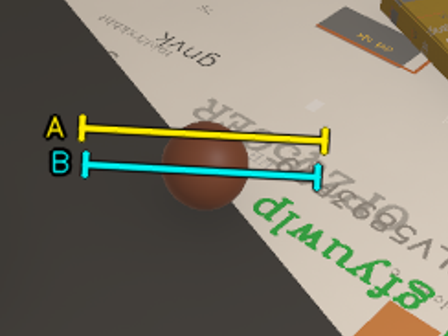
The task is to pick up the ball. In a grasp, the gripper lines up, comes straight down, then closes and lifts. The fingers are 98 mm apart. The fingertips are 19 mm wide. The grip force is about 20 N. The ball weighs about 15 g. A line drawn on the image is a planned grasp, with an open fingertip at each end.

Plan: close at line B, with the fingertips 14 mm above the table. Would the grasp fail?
No
